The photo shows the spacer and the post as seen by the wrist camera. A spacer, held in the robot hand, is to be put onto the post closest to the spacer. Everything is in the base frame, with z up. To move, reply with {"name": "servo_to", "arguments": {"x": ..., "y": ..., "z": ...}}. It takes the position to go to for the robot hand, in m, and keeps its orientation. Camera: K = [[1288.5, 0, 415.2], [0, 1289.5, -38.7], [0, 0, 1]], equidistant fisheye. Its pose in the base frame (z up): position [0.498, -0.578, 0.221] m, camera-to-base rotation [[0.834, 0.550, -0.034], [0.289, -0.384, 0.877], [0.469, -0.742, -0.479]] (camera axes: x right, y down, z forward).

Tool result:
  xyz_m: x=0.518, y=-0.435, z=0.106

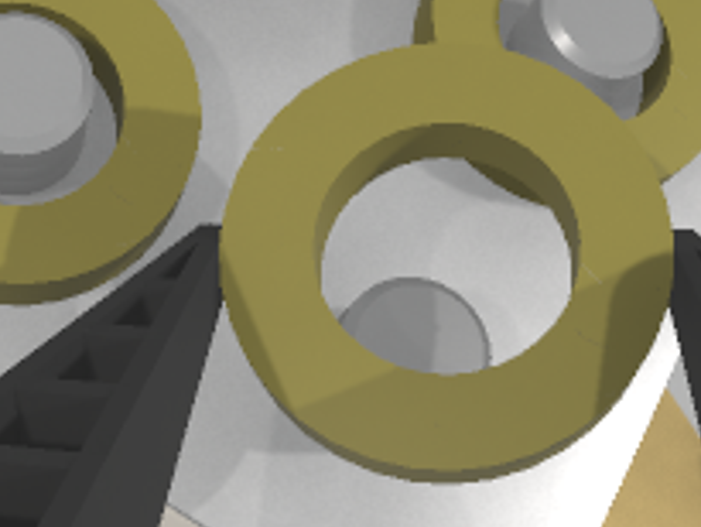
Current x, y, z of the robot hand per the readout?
x=0.518, y=-0.435, z=0.106
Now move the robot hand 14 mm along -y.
{"name": "servo_to", "arguments": {"x": 0.518, "y": -0.449, "z": 0.106}}
